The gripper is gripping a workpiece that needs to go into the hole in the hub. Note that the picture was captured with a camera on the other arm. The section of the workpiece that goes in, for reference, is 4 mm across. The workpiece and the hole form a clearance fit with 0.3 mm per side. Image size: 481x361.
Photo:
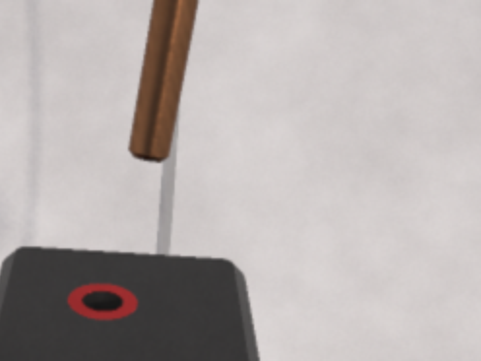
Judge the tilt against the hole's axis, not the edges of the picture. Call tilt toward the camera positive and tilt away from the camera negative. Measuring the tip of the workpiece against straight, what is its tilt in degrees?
+13.7°
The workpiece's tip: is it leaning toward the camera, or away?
toward
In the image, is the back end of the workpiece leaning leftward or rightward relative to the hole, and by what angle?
Rightward, 6.0°
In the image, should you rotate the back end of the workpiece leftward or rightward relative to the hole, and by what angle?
Leftward, 6.0°
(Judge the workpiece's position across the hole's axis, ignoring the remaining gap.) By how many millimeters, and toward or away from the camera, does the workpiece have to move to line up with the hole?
1.8 mm away from the camera.
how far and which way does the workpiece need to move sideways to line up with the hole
3.5 mm left
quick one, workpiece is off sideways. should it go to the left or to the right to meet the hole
to the left
